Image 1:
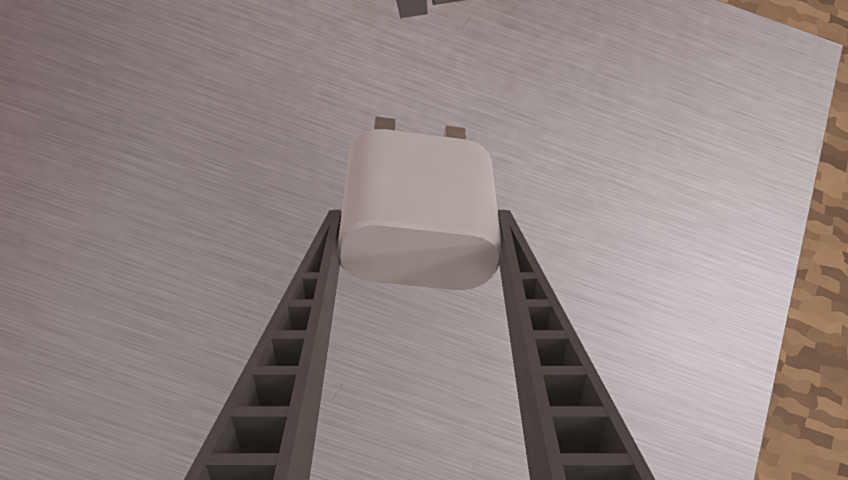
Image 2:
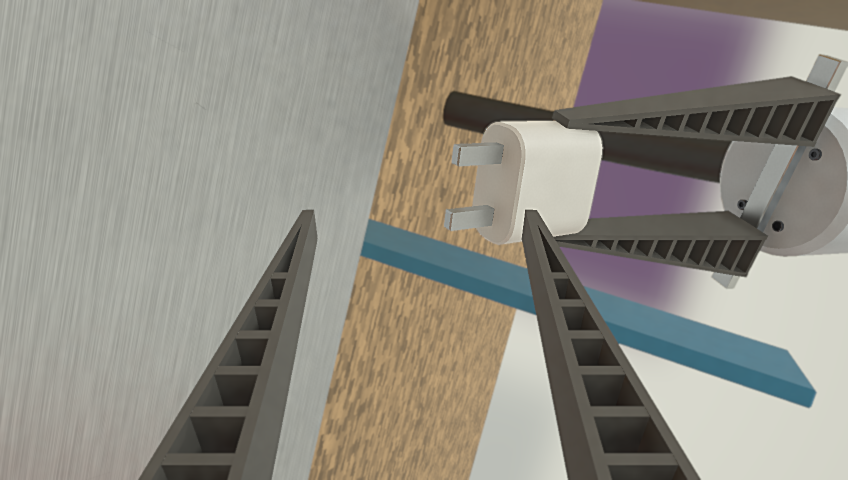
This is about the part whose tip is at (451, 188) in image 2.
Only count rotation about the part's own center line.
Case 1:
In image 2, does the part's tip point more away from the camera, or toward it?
toward

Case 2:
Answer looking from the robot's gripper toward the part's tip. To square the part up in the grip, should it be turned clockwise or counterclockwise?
counterclockwise
